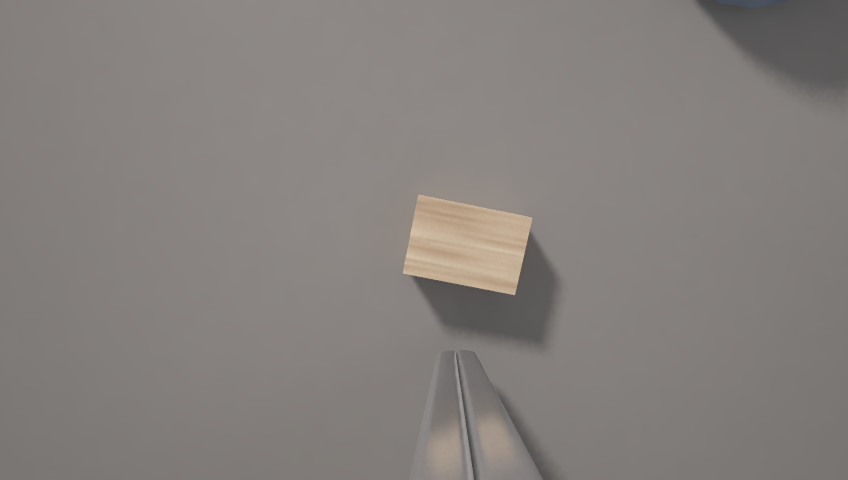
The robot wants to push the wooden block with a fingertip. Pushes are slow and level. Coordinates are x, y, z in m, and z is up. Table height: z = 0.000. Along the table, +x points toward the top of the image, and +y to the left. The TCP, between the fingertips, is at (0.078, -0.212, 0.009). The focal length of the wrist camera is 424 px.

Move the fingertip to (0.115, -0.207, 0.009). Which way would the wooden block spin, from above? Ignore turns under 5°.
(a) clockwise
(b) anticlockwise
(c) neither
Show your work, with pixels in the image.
The push goes from (455, 357) to (437, 235).
In the image, it goes mostly up.
The center of mass is at (464, 242).
The push's line passes left of the center of mass.
Pushing up, left of the center of mass, turns it clockwise.
Answer: a

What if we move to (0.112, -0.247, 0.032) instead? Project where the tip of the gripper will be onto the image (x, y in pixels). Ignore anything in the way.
(609, 256)
